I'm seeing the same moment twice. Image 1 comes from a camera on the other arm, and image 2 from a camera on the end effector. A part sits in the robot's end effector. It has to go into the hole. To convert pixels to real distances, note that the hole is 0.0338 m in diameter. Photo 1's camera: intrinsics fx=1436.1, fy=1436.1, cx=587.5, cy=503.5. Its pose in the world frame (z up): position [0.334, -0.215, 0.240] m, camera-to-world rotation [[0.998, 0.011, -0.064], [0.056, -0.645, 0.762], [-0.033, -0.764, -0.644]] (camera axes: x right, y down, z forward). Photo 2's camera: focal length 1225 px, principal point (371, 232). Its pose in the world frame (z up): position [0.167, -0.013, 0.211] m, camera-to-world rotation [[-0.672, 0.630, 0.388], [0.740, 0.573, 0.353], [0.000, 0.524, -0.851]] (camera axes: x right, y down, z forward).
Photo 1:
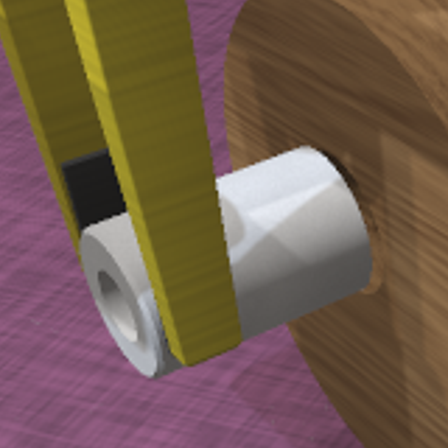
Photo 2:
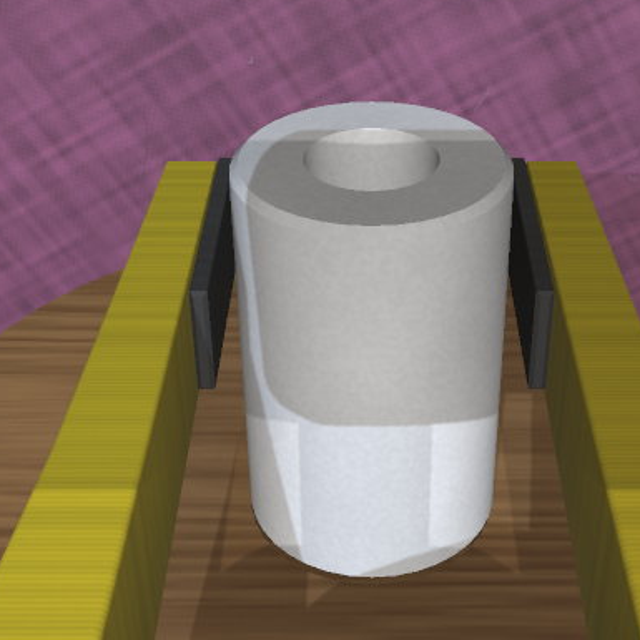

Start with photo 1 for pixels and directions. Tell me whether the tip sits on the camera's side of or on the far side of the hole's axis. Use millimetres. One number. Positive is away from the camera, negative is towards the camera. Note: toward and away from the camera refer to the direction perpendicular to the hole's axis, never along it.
-1
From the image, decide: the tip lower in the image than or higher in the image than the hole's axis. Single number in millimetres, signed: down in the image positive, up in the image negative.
-1
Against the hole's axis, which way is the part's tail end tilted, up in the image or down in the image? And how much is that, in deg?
1° down
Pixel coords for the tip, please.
(330, 220)
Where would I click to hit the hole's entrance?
(342, 222)
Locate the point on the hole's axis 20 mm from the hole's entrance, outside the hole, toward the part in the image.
(263, 253)
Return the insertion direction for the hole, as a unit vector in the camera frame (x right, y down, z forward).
[0.78, -0.43, 0.46]
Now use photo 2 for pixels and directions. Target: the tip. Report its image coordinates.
(372, 486)
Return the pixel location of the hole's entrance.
(371, 492)
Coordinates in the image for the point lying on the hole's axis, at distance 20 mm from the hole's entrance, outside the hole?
(371, 381)
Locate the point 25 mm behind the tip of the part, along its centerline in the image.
(371, 340)
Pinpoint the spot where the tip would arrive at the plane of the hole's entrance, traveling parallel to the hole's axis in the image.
(372, 500)
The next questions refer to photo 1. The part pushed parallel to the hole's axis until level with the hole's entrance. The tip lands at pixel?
(340, 216)
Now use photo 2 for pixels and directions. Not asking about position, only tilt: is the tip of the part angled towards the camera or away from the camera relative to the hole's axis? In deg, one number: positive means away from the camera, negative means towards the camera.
-1
